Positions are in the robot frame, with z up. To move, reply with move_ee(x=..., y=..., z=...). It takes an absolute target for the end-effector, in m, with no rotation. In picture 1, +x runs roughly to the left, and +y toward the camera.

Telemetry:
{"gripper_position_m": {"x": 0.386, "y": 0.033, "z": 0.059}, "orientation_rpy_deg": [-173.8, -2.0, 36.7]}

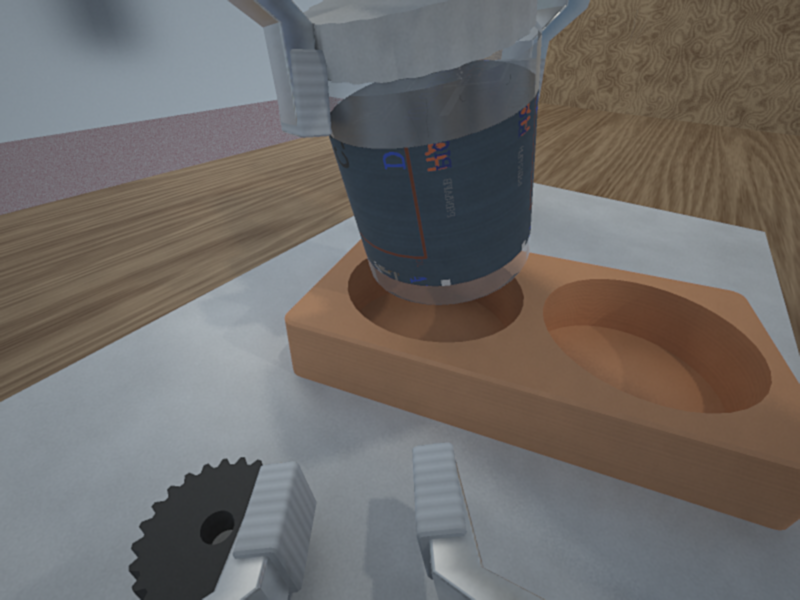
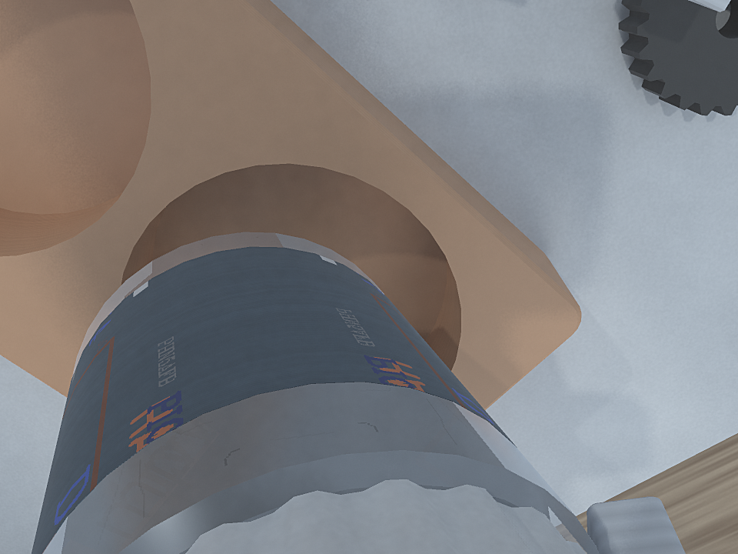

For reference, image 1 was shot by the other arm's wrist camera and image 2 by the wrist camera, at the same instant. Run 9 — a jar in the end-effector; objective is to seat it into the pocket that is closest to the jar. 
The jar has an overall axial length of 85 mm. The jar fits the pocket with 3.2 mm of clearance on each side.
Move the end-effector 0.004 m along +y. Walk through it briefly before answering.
Now at {"x": 0.386, "y": 0.033, "z": 0.059}
Move by {"x": 0.000, "y": 0.004, "z": 0.000}
x: 0.386 + 0.000 = 0.386
y: 0.033 + 0.004 = 0.037
z: 0.059 + 0.000 = 0.059
=> move_ee(x=0.386, y=0.037, z=0.059)

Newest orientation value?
[-173.8, -2.0, 36.7]

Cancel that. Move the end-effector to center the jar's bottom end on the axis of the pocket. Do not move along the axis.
move_ee(x=0.390, y=0.042, z=0.059)
